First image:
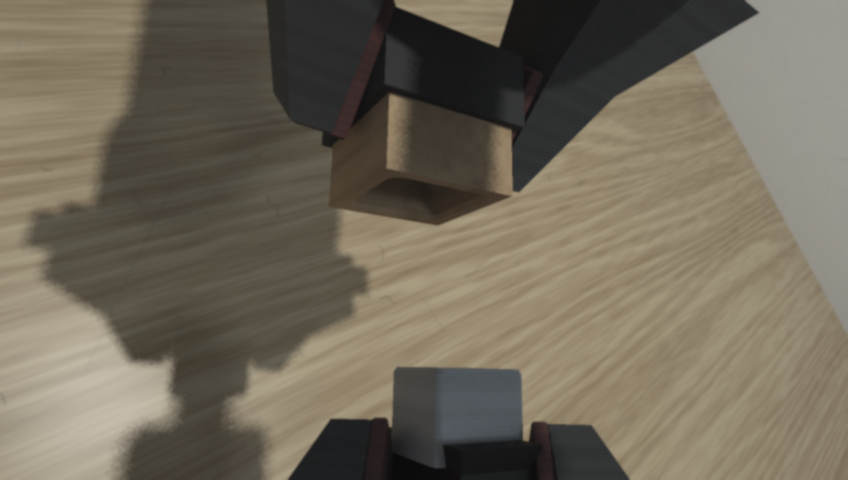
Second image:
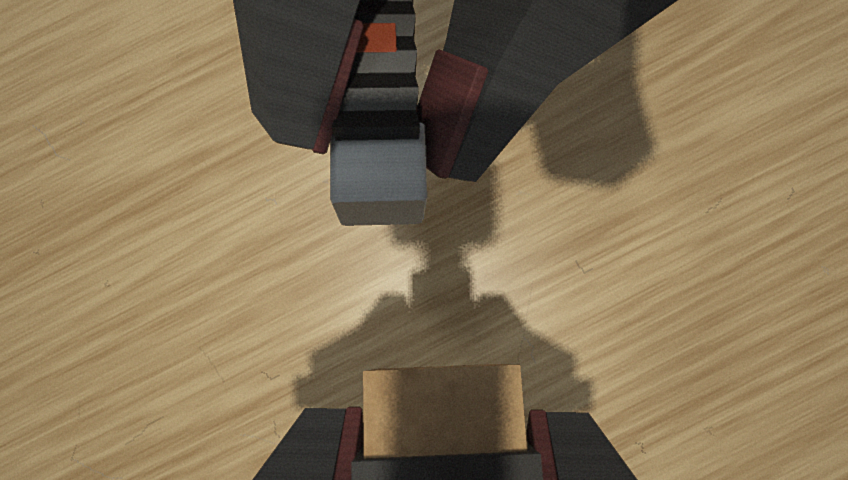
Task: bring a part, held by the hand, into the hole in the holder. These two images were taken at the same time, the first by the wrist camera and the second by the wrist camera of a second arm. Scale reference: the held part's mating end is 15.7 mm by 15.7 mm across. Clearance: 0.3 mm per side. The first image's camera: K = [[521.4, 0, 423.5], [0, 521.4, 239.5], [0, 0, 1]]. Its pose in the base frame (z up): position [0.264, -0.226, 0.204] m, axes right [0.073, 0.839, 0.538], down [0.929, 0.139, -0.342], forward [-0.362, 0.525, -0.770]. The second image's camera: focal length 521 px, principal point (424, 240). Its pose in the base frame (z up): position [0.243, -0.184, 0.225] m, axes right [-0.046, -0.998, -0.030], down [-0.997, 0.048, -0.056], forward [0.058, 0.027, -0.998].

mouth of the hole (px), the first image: (416, 201)
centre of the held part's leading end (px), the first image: (455, 368)
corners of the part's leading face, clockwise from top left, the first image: (394, 366), (469, 367), (521, 369), (438, 368)
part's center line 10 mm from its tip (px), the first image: (455, 433)
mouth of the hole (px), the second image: (439, 367)
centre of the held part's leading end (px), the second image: (380, 214)
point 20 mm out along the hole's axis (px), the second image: (433, 244)
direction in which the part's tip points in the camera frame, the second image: [0.04, 0.97, -0.22]
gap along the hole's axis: 26 mm
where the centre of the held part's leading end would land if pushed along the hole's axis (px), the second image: (383, 369)
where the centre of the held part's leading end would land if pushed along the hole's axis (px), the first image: (456, 212)

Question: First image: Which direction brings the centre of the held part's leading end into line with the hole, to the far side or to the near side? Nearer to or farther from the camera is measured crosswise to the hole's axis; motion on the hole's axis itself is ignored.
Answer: near side

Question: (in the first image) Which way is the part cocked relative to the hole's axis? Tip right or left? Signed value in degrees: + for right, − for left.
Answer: 0.0

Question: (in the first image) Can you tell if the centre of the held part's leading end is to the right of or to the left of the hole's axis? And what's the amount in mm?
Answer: 7 mm right

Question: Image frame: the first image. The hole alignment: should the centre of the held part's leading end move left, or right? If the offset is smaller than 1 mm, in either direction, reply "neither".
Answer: left

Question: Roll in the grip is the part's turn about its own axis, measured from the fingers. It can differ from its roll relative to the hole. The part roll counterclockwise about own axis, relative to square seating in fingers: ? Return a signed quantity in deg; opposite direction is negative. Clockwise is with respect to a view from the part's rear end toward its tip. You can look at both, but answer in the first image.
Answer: -31.9

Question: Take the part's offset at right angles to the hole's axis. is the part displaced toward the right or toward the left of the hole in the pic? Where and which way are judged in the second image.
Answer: toward the left

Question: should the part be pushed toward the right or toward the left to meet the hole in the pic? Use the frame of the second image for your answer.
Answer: toward the right
